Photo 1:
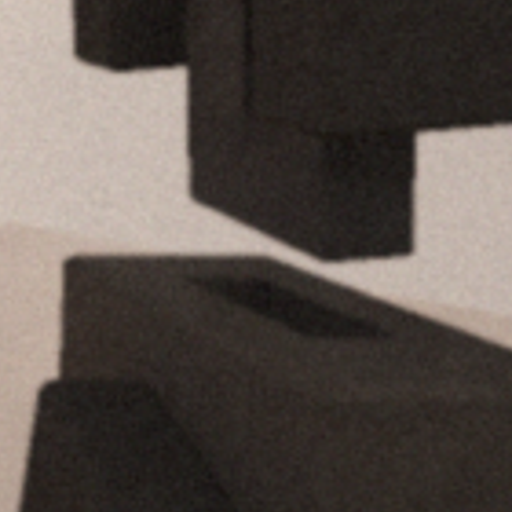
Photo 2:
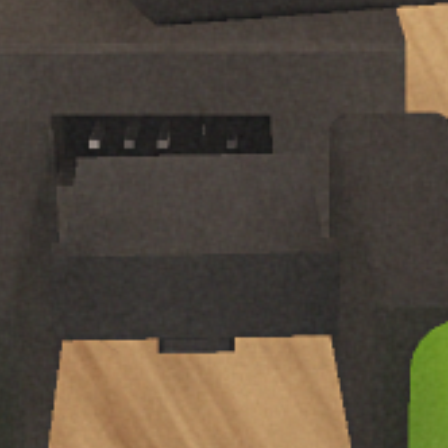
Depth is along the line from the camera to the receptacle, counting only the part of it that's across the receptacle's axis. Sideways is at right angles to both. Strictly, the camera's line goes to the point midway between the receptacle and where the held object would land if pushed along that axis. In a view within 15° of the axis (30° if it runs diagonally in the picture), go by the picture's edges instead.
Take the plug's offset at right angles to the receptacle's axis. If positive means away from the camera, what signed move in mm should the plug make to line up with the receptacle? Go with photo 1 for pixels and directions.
+2.7 mm
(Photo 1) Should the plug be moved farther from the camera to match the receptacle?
Yes
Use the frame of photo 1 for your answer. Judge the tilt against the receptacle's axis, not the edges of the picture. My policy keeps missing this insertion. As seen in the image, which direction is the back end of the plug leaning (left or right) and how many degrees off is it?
Left, 2 degrees
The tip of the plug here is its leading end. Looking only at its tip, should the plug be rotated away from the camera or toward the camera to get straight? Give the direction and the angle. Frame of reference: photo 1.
Toward the camera, 6°
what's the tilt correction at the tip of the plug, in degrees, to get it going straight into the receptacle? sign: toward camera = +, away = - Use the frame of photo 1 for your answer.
+6°
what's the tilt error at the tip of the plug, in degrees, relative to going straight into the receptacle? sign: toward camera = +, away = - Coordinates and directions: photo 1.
-6°
